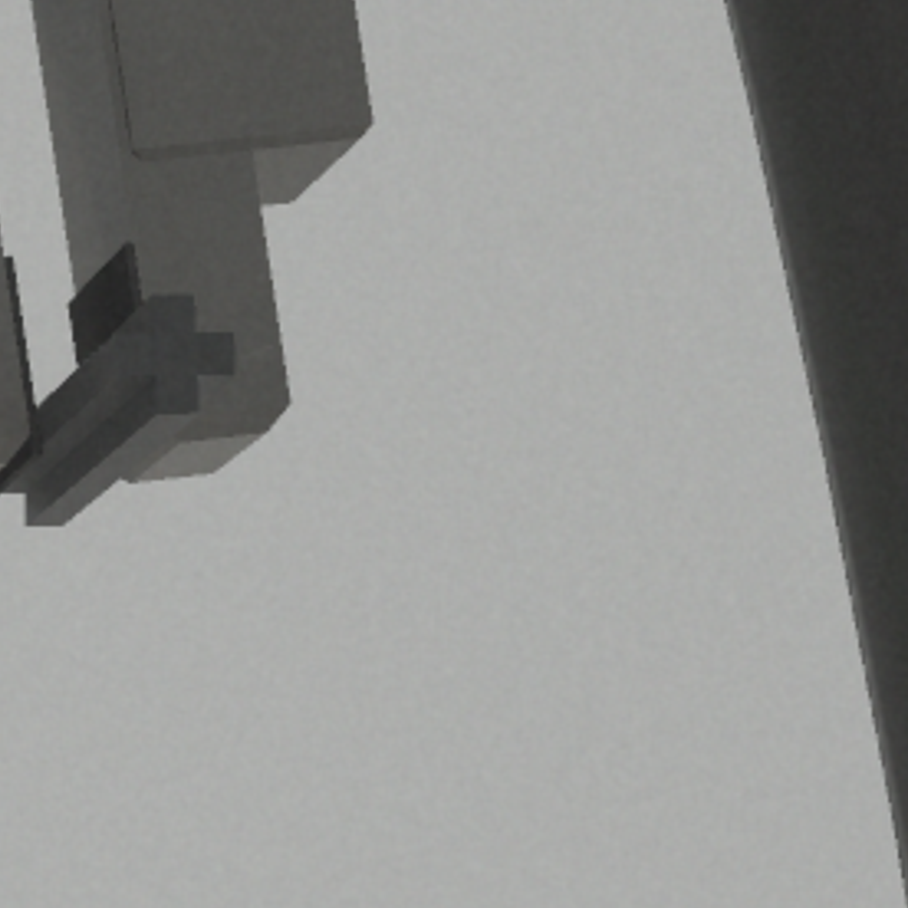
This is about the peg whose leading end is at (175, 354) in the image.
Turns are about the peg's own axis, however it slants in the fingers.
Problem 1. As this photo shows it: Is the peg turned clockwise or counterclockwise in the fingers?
clockwise

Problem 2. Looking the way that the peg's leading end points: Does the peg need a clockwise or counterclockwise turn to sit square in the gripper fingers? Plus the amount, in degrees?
clockwise, 6°

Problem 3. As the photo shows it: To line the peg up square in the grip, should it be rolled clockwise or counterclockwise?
counterclockwise

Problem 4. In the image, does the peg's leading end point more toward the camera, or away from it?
toward
